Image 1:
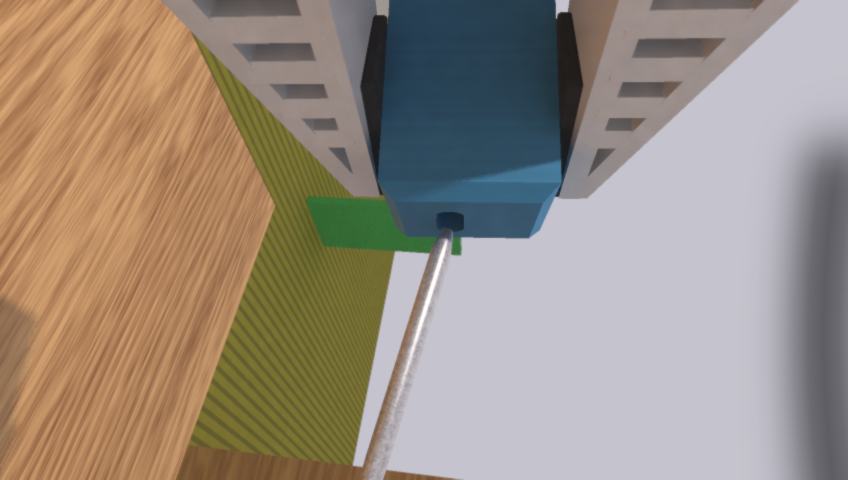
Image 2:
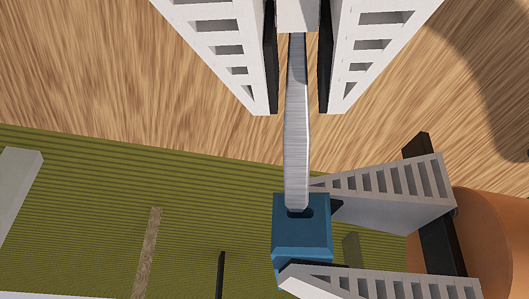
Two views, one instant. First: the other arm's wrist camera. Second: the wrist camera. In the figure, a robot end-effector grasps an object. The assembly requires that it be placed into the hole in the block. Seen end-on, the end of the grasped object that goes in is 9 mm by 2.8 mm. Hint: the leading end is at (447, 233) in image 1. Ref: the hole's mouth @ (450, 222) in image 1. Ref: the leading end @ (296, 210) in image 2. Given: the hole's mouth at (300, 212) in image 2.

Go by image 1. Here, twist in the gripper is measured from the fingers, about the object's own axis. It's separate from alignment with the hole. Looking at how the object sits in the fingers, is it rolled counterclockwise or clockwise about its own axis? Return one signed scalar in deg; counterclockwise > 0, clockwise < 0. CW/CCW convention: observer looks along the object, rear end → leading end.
0
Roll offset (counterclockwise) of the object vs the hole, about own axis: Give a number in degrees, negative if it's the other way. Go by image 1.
0
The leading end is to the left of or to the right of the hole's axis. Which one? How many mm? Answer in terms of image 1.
Left, 0.3 mm
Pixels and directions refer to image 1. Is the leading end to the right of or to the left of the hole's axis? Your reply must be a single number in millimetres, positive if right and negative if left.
-0.3
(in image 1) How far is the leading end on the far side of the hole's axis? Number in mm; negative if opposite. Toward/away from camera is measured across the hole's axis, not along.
1.5
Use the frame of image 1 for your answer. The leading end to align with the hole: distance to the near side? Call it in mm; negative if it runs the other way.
1.5
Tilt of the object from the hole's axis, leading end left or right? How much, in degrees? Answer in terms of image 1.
Right, 15°
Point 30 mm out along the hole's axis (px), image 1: (445, 417)
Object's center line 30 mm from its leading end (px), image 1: (390, 417)
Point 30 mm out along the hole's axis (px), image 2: (299, 173)
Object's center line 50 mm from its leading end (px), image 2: (296, 100)
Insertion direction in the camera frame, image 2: [0.09, 0.57, 0.82]
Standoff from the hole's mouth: 1.4 mm
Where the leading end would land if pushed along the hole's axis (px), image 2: (296, 212)
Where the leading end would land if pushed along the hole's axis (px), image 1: (448, 225)
